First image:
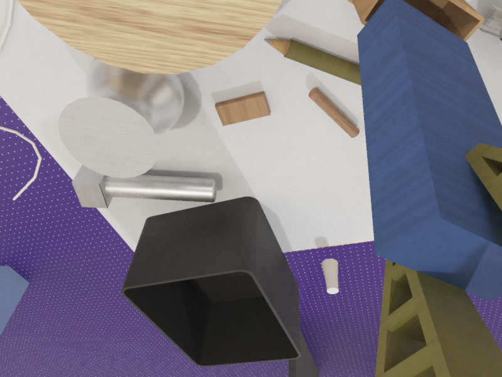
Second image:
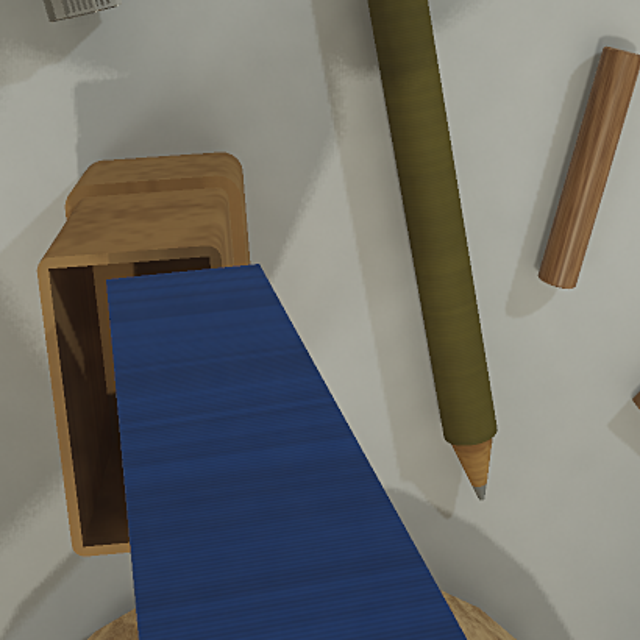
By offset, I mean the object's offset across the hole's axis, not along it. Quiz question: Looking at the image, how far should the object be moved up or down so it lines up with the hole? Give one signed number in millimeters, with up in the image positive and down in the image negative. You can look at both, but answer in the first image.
+6.3 mm
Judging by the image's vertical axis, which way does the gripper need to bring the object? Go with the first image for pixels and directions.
Up
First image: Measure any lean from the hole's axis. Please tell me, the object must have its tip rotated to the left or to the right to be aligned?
To the left.
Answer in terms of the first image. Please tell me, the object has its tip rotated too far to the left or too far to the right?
Too far to the right.
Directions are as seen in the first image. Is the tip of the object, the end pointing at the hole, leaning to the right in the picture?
Yes
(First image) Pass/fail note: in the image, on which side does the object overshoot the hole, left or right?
Left
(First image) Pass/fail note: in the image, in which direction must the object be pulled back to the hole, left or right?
Right
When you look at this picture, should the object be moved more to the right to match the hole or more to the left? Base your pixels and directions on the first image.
right
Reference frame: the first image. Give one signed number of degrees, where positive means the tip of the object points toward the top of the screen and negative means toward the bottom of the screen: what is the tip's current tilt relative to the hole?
8.0
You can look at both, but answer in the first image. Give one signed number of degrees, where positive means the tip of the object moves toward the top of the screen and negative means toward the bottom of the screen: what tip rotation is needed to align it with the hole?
-8.0
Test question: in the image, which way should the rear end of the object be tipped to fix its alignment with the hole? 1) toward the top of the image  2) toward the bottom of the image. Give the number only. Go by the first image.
1
